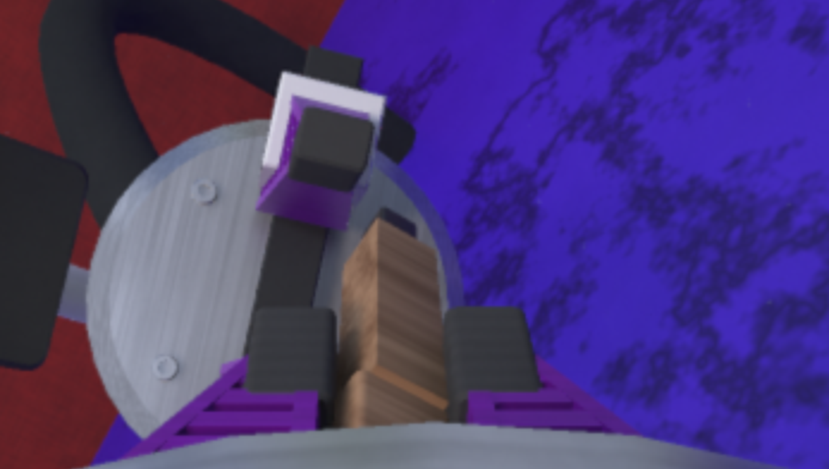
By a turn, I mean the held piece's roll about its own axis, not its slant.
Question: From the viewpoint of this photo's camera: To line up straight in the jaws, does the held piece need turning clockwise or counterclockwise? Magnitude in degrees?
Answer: Counterclockwise, 32 degrees
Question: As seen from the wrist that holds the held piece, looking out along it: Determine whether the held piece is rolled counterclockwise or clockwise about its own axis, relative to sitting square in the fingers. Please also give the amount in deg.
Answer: Clockwise, 32 degrees
